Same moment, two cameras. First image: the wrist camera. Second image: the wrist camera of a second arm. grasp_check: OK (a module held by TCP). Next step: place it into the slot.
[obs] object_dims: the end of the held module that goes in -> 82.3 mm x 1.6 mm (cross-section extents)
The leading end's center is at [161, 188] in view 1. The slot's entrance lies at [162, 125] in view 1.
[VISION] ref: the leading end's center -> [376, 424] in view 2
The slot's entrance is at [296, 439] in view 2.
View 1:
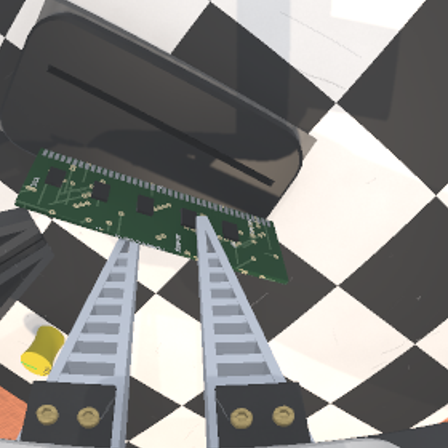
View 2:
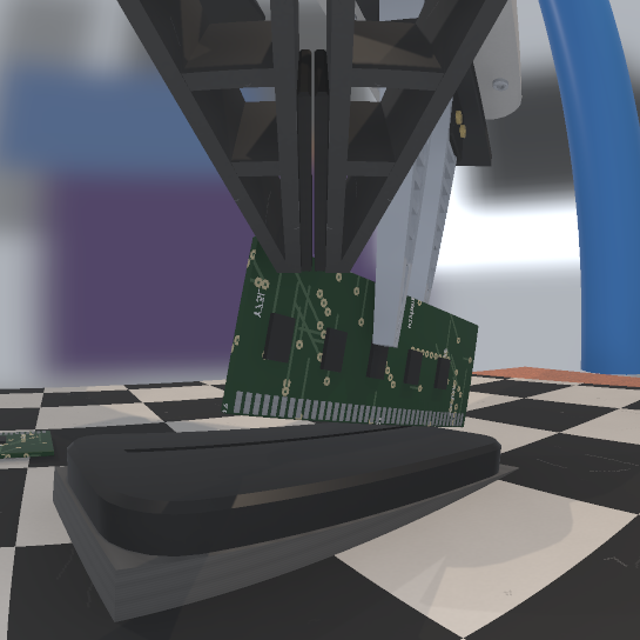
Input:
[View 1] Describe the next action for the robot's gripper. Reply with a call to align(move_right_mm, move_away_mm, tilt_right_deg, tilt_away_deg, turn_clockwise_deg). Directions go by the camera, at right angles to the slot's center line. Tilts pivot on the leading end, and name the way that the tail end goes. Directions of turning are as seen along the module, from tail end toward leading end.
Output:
align(-5.5, -18.8, -7, -3, 6)
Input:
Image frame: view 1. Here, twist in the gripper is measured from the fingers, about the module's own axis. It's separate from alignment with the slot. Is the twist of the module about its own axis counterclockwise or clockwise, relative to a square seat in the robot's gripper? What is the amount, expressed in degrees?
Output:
clockwise, 21°
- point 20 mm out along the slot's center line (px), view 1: [153, 151]
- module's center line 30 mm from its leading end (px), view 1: [158, 247]
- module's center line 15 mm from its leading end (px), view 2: [387, 357]
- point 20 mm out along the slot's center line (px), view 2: [300, 356]
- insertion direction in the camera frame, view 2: [-0.04, 1.00, -0.07]
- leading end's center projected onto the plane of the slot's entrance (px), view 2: [375, 449]
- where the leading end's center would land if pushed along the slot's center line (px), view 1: [163, 180]
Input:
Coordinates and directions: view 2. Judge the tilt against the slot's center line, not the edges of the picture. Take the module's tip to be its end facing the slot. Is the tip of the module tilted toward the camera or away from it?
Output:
toward
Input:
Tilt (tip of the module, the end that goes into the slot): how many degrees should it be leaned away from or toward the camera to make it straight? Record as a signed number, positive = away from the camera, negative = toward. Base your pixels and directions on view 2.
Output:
4°
